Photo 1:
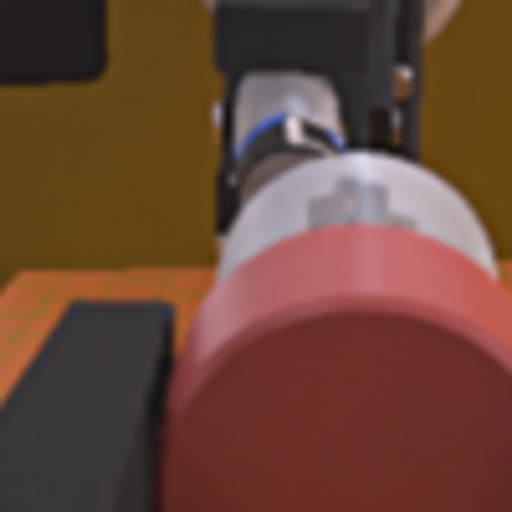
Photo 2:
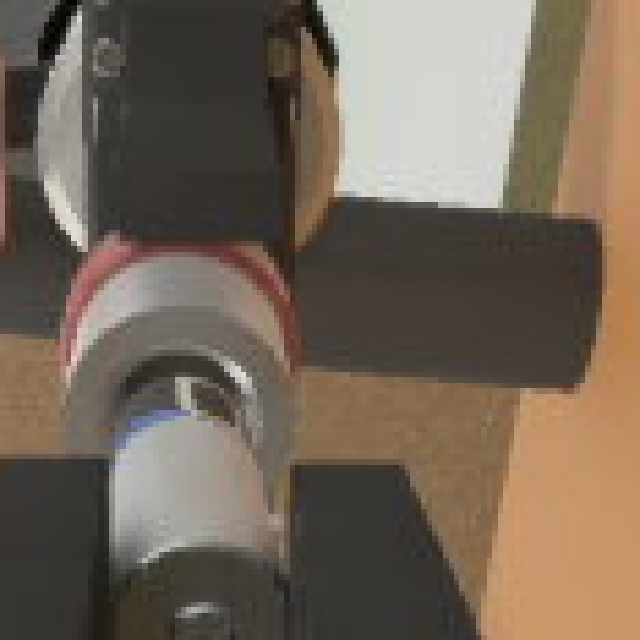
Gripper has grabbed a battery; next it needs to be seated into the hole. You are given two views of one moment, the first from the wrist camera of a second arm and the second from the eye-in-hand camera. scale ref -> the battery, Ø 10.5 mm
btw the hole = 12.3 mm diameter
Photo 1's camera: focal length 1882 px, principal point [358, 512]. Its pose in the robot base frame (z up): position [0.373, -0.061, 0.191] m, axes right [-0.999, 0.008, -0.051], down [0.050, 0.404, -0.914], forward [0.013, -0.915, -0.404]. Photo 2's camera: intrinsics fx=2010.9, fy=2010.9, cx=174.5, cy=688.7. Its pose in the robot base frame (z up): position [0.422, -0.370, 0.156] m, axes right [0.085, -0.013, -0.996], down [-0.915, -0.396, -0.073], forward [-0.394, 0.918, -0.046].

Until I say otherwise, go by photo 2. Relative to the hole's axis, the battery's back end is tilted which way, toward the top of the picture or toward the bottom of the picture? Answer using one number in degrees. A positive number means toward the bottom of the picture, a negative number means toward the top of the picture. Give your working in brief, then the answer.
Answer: Tip at [180, 442]
30 mm back along its center line: [193, 557]
If it were straight, that would be at [181, 576]
The difference has a component of 19.4 px toward the top of the picture
At about 15.03 px/mm, that's 19.4 / 15.03 = 1.3 mm
Its back end leans asin(1.3 / 30) = 2° that way, so its tip points toward the bottom of the picture
So: -2
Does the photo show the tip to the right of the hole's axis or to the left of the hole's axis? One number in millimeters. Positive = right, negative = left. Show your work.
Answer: Tip at [180, 442], hole at [179, 423]
Gap along the axis ≈ 23.9 mm
Pushed straight in, it lands at [180, 364]
Its miss has a component of 1.2 px right
Scale that way ≈ 11.37 px/mm
Offset = 1.2 / 11.37 = 0.1 mm
So: 0.1
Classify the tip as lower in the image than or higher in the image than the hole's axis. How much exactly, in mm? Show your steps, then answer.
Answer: Tip at [180, 442], hole at [179, 423]
Gap along the axis ≈ 23.9 mm
Pushed straight in, it lands at [180, 364]
Its miss has a component of 58.1 px toward the top of the picture
Scale that way ≈ 11.1 px/mm
Offset = 58.1 / 11.1 = 5.2 mm
So: higher, 5.2 mm
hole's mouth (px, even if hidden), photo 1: [356, 291]
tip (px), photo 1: [294, 205]
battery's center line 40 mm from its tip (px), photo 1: [286, 113]
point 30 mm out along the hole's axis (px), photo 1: [354, 187]
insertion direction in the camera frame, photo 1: [0.01, 0.42, -0.91]
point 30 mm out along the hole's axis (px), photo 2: [179, 532]
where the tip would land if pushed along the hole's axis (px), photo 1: [286, 290]
